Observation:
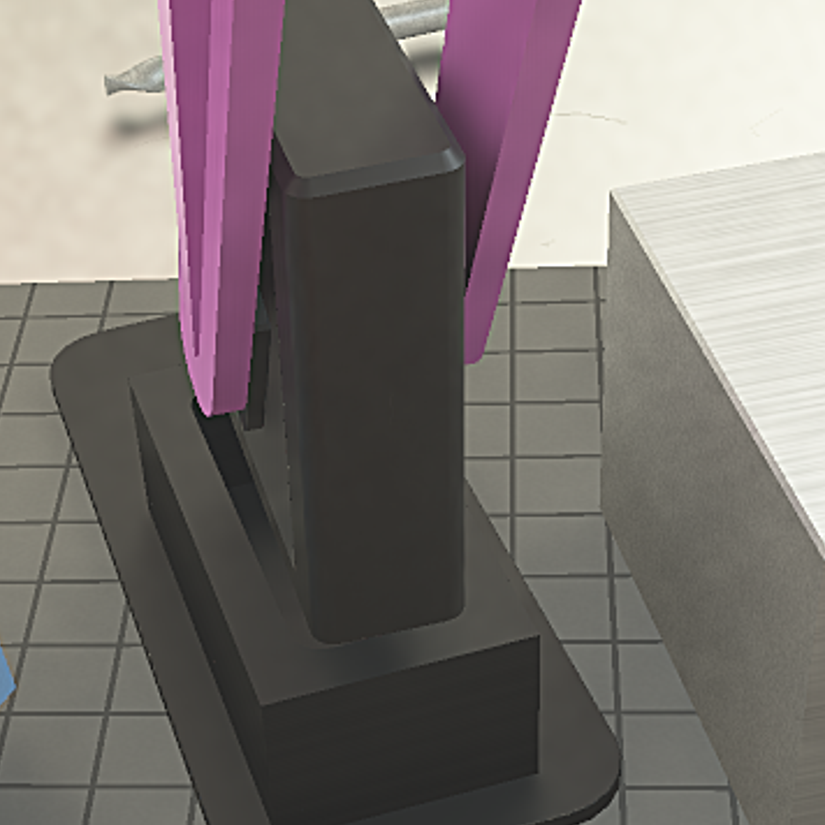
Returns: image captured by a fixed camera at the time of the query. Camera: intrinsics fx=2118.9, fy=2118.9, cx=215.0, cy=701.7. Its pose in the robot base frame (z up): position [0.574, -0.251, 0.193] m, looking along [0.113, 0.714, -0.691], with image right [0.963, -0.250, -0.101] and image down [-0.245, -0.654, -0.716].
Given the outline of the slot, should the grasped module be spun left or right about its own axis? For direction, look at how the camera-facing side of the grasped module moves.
Right
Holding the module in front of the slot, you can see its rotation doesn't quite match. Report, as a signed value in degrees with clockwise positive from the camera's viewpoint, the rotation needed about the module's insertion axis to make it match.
-2 degrees
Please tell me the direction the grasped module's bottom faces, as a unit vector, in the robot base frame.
[-0.01, 0.02, -1.00]
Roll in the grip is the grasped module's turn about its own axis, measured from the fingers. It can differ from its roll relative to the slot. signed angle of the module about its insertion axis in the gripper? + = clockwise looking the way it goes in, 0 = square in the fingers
+2°
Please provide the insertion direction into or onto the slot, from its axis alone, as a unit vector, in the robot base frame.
[0.00, 0.00, -1.00]
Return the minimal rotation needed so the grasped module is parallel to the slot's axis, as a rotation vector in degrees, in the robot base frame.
[-1, -1, 0]
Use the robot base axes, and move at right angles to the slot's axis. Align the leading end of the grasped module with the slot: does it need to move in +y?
Yes
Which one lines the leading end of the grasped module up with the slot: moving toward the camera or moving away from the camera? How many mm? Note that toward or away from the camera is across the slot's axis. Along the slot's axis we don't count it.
Away, 9.3 mm
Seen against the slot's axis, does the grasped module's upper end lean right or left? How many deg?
Right, 1°
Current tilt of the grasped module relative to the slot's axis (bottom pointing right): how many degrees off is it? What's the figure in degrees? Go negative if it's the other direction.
-1
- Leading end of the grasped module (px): (334, 497)
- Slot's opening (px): (316, 495)
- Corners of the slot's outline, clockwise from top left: (184, 392), (331, 358), (468, 613), (299, 656)
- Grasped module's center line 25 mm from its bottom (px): (325, 324)
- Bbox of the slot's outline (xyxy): [184, 358, 468, 656]
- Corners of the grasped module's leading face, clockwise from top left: (229, 389), (342, 367), (455, 619), (326, 646)
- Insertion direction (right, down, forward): [0.10, 0.72, 0.69]
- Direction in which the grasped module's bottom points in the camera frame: [0.08, 0.70, 0.71]
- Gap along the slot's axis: 6.9 mm
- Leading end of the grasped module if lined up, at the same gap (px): (312, 451)
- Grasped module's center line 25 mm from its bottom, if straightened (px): (320, 322)
